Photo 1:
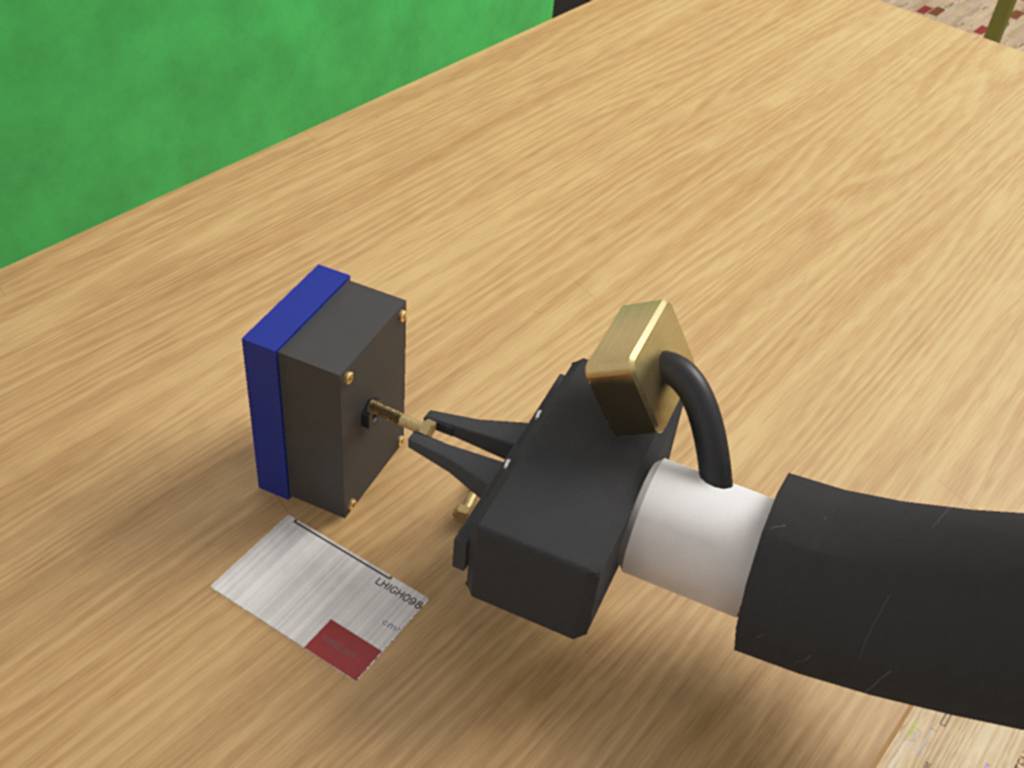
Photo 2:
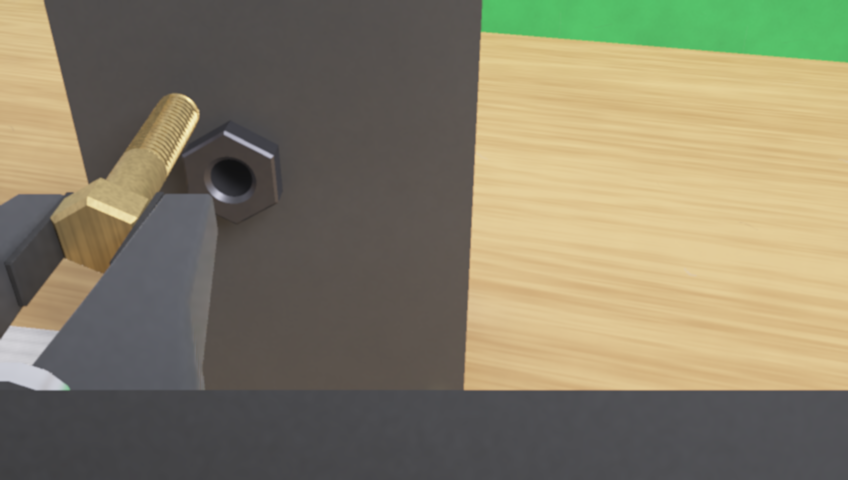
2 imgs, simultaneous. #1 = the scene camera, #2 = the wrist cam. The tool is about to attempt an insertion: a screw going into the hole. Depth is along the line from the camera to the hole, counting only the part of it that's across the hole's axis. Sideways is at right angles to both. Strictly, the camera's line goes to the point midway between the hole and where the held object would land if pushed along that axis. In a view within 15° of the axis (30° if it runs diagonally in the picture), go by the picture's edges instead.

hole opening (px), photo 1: [376, 414]
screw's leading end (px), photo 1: [370, 405]
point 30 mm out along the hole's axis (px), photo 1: [432, 436]
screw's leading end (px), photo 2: [179, 111]
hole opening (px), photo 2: [230, 180]
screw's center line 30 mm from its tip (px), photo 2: [105, 230]
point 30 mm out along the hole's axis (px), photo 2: [173, 294]
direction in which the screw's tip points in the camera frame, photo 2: [0.00, -0.58, 0.82]
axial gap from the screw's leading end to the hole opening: 0.4 mm
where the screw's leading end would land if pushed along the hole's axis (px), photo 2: [179, 110]
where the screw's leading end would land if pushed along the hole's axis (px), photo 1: [369, 405]
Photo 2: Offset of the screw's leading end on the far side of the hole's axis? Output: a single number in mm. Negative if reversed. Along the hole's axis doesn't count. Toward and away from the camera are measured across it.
-5.7
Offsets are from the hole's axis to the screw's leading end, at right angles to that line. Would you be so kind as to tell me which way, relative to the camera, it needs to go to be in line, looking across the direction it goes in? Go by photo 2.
Away from the camera
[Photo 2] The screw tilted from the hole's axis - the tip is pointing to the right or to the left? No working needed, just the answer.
left
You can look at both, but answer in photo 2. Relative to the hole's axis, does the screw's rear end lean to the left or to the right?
right
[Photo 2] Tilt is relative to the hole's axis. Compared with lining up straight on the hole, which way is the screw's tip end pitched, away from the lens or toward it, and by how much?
Toward the lens, 4°
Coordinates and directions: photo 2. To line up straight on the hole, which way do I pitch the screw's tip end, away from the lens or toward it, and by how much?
Away from the lens, 4°
